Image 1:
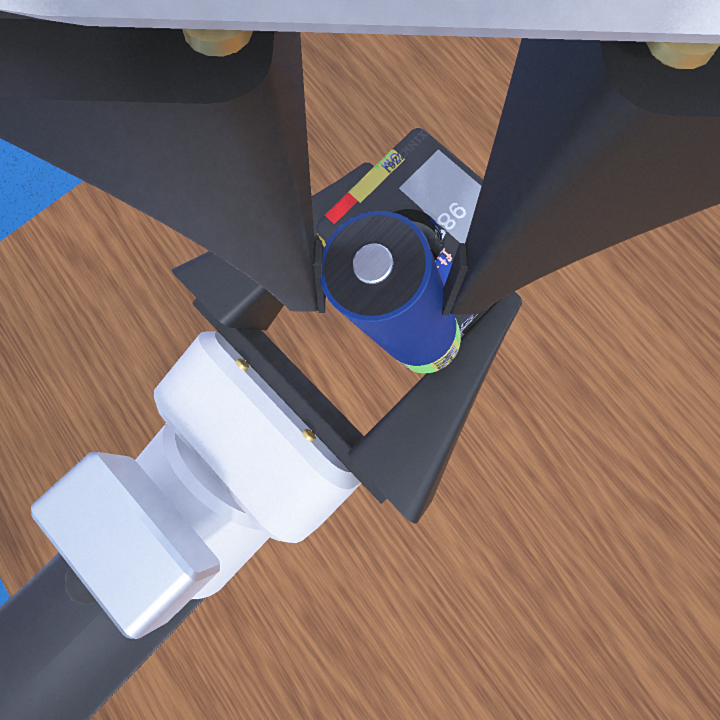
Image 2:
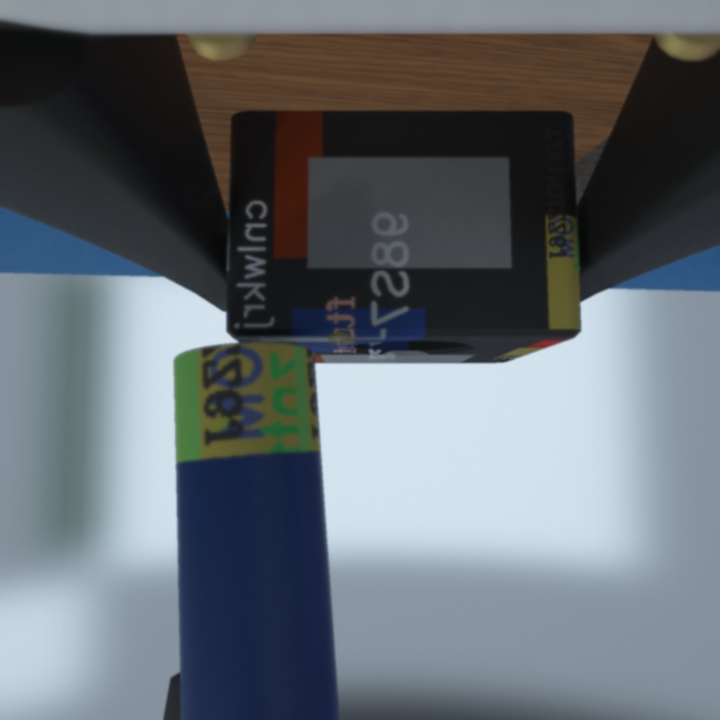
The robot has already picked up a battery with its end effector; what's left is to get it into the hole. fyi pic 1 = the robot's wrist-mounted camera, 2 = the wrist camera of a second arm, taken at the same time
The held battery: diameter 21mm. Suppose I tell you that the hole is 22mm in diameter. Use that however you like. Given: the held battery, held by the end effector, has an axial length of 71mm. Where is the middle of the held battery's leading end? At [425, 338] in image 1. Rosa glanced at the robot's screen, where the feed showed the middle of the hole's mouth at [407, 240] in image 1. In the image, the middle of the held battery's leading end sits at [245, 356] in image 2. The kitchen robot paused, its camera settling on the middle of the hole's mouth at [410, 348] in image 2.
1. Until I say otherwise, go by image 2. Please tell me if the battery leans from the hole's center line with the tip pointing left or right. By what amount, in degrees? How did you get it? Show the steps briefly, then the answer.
Tip at [245, 356]
30 mm back along its center line: [255, 561]
If it were straight, that would be at [241, 558]
The difference has a component of 16.3 px right
At about 6.94 px/mm, that's 16.3 / 6.94 = 2.3 mm
Its rear end leans asin(2.3 / 30) = 4° that way, so its tip points left
Answer: Left, 4°
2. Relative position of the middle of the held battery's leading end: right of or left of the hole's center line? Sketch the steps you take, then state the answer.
Tip at [245, 356], hole at [410, 348]
Gap along the axis ≈ 3.4 mm
Pushed straight in, it lands at [246, 334]
Its miss has a component of 162.5 px left
Scale that way ≈ 5.89 px/mm
Offset = 162.5 / 5.89 = 27.6 mm
Answer: Left
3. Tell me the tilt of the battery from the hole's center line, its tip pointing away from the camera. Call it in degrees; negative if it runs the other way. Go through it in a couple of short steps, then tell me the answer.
If it were straight, the battery would be seen about 84° from end-on
It's seen about 78° from end-on
Its rear end leans 84 - 78 = 6° toward the camera, so its tip points away from the camera
Answer: +6
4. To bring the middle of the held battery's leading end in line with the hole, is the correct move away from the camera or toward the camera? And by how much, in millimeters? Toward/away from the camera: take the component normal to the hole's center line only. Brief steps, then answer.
Image 2: tip at [245, 356], hole at [410, 348]
Image 1: tip at [425, 338], hole at [407, 240]
Let g be the gap along the axis, d the offset away from image 2's camera, and s the offset to the right in image 2
s ≈ -27.6 mm
In image 2 it looks 0.9 mm out along the axis: 0.99 g + 0.11 d + 0.01 s = 0.9
In image 1 it looks 2.2 mm across the axis (right is positive): 0.8 d - 0.6 s = 2.2
Solving: g = 3.2 mm, d = -18.0 mm
Answer: Away, 18.0 mm
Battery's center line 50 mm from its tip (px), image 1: [394, 294]
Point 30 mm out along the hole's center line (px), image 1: [402, 198]
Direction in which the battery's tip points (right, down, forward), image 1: [0.24, 0.16, 0.96]
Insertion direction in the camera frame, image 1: [0.12, 0.16, 0.98]
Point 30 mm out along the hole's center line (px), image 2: [411, 512]
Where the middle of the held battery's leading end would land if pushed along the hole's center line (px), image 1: [425, 341]
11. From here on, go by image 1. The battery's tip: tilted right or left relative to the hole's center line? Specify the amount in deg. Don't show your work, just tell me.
Right, 7°
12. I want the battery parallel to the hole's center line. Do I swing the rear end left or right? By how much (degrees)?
Right, 7°
